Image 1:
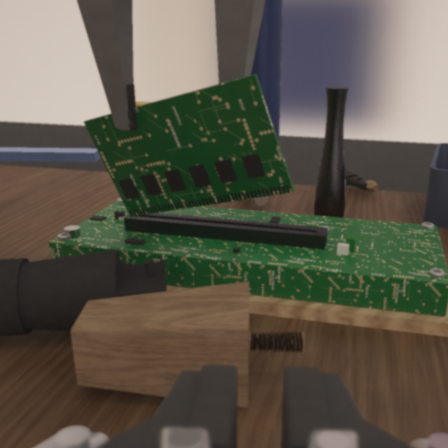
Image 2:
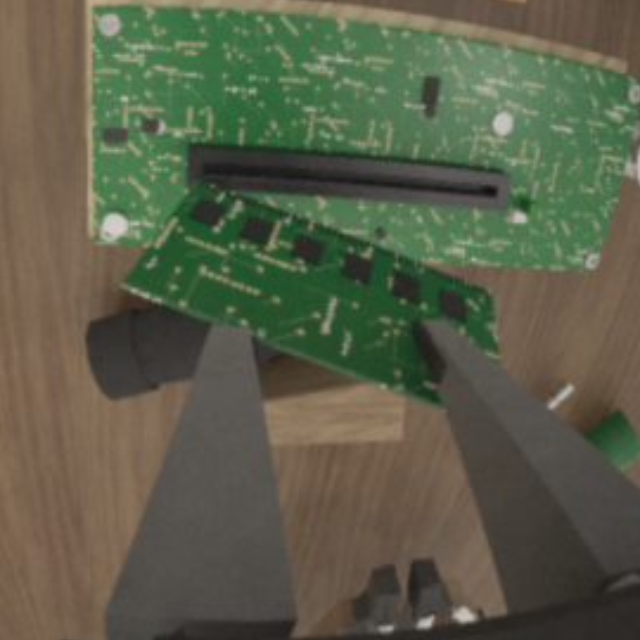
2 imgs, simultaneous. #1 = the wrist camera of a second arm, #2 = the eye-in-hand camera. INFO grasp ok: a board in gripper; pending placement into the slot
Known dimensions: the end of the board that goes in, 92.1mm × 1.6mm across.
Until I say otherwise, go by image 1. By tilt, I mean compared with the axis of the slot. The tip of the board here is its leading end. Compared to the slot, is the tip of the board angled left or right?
Right.

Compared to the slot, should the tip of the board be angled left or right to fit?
Left.

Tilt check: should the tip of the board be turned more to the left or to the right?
left

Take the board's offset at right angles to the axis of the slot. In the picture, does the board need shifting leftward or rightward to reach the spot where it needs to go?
It needs shifting rightward.

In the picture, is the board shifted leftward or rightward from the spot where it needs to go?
It's shifted leftward.

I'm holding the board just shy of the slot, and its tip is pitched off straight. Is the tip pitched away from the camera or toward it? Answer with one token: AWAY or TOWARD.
AWAY

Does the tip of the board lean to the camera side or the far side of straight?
It leans to the far side, by 4°.

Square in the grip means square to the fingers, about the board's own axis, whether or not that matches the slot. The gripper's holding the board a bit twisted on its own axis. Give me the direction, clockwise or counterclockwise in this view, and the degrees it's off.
Clockwise, 9°

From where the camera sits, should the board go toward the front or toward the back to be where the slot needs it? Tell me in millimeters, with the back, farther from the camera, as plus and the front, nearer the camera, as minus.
+10.8 mm

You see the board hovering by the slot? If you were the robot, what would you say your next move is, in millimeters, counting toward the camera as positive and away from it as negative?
-10.8 mm

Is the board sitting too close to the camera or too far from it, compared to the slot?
Too close

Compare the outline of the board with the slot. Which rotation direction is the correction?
Counterclockwise
